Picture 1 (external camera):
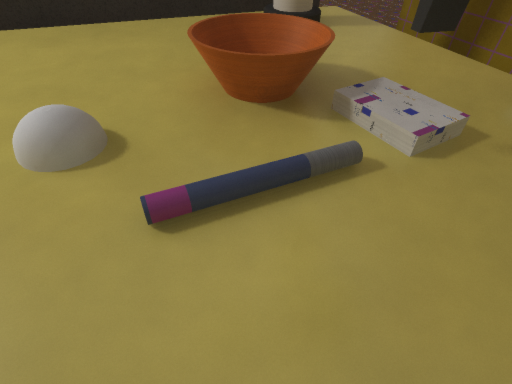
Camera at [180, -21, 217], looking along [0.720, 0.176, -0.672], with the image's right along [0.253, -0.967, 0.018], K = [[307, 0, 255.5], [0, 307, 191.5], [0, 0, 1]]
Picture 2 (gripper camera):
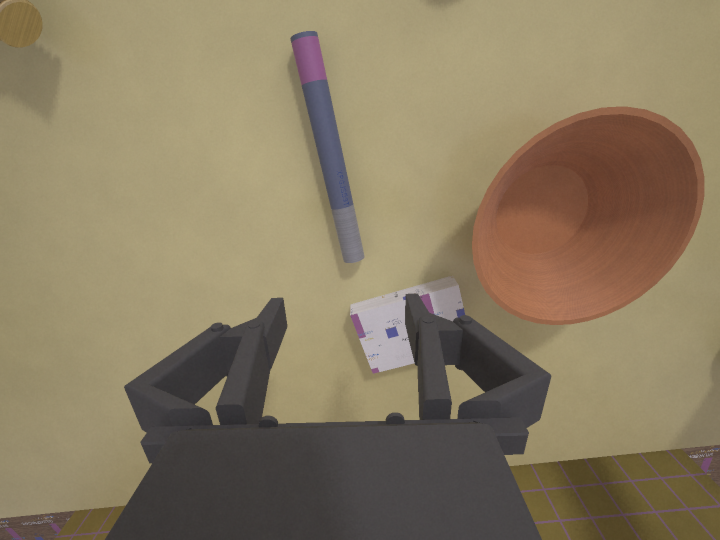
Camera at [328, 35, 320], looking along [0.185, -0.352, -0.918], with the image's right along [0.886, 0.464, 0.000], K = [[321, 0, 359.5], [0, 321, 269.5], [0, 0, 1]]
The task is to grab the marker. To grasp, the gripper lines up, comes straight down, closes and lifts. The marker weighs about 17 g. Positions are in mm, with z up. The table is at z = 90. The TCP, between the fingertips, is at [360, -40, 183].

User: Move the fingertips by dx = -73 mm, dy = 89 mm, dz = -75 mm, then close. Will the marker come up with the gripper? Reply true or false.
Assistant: false

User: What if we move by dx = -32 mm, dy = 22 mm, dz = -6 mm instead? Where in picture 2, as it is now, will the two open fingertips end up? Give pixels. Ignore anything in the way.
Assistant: [242, 243] and [368, 238]

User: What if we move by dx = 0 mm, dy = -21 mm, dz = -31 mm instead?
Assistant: [283, 312] and [380, 309]

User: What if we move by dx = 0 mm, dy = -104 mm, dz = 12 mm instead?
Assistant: [212, 461] and [314, 458]

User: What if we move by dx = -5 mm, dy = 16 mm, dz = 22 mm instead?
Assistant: [278, 306] and [422, 302]
